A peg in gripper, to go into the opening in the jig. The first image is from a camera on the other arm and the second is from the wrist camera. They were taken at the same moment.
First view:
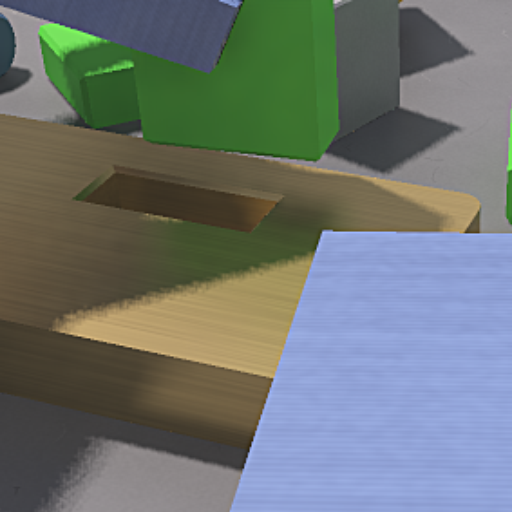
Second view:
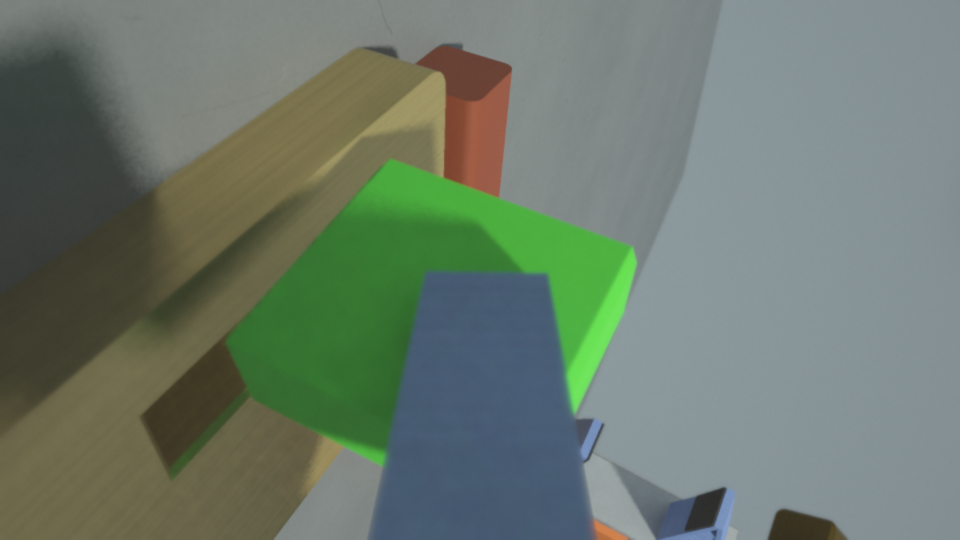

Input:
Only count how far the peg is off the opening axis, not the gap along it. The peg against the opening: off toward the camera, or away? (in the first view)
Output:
away

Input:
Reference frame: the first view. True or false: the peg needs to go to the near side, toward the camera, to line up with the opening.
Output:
True

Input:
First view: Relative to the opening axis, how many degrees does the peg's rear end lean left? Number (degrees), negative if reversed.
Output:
0.0

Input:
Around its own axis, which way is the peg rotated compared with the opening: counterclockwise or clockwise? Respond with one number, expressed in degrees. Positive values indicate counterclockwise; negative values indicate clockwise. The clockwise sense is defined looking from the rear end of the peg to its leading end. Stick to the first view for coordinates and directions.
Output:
6.5

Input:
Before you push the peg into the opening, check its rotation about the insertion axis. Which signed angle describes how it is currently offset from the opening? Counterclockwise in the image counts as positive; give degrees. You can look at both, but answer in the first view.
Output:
+6.5°

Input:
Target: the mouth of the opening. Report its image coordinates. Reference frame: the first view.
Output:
[178, 197]

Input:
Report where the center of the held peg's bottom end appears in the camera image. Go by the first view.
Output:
[242, 140]

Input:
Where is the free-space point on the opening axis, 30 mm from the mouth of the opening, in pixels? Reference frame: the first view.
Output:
[158, 40]

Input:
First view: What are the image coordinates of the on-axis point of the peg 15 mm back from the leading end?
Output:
[235, 64]

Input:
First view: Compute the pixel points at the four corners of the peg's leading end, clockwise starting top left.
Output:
[173, 120], [331, 137], [315, 161], [152, 143]

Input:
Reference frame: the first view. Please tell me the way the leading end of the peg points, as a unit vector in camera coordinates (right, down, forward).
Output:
[-0.01, 0.79, 0.62]

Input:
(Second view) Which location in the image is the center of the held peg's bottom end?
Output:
[318, 269]

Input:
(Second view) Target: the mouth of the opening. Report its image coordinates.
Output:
[254, 350]

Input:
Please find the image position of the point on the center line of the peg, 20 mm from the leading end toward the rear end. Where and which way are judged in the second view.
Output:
[451, 327]

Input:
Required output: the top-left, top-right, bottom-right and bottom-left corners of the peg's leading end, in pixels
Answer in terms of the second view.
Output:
[379, 167], [386, 219], [249, 383], [226, 336]

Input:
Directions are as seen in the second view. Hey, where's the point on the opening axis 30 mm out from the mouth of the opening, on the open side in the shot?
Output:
[442, 442]

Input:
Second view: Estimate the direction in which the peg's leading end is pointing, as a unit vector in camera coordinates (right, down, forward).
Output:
[-0.89, -0.35, 0.29]

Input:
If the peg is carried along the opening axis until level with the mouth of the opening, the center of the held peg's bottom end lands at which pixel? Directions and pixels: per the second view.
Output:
[275, 251]

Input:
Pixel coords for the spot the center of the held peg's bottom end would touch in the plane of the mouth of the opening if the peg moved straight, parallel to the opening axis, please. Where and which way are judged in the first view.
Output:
[245, 173]
